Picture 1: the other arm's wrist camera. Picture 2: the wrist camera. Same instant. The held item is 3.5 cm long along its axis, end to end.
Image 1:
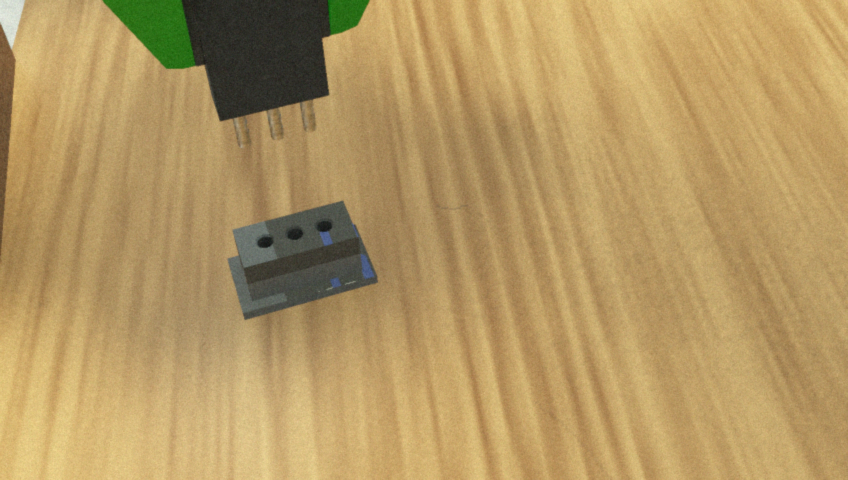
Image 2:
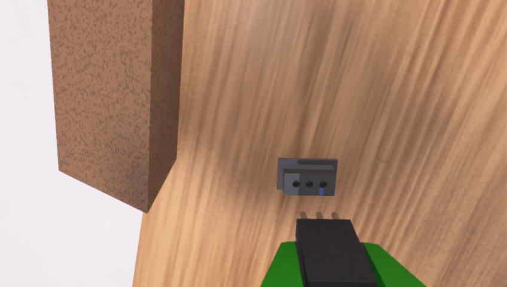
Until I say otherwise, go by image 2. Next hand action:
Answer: It's lined up and straight, so slide it straight in.
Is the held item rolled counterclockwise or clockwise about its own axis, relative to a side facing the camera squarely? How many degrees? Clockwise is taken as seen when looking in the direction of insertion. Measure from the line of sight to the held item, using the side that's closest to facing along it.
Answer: 18 degrees clockwise
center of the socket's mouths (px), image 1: [294, 233]
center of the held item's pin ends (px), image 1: [277, 136]
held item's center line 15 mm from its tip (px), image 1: [262, 54]
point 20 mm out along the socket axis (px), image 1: [277, 141]
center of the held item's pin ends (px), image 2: [318, 214]
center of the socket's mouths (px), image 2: [309, 184]
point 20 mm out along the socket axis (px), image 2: [317, 212]
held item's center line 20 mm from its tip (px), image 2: [329, 252]
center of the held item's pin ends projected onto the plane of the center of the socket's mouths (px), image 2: [310, 184]
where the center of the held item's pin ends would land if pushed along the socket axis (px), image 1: [295, 232]
